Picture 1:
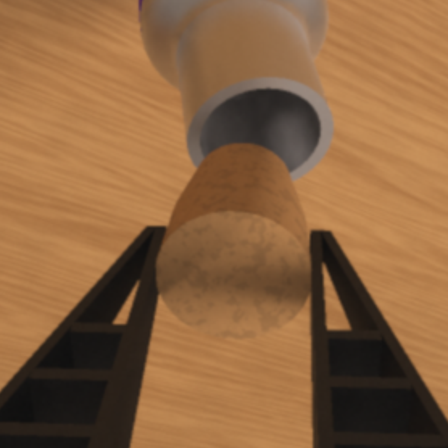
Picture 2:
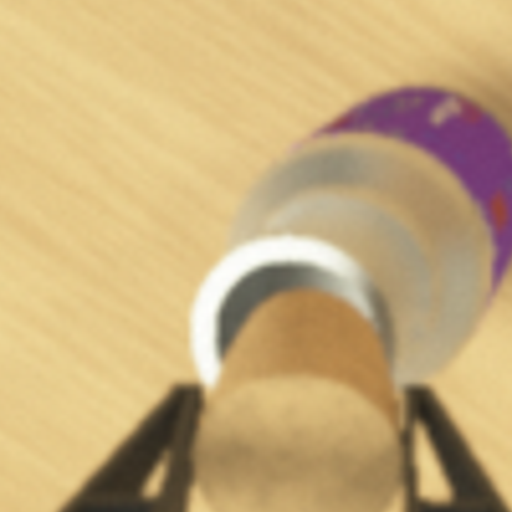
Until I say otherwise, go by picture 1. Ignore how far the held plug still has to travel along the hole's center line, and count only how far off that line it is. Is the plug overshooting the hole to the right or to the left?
left

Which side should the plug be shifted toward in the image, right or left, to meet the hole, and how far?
Right, 5.3 mm

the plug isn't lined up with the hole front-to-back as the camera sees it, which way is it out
back, away from the camera

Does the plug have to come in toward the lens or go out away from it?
in

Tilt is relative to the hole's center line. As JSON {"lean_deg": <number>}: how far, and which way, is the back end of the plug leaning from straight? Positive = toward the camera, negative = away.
{"lean_deg": 13.8}

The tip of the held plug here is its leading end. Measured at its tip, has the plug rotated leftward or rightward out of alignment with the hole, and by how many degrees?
Rightward, 8.3°

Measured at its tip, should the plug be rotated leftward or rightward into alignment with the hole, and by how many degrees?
Leftward, 8.3°
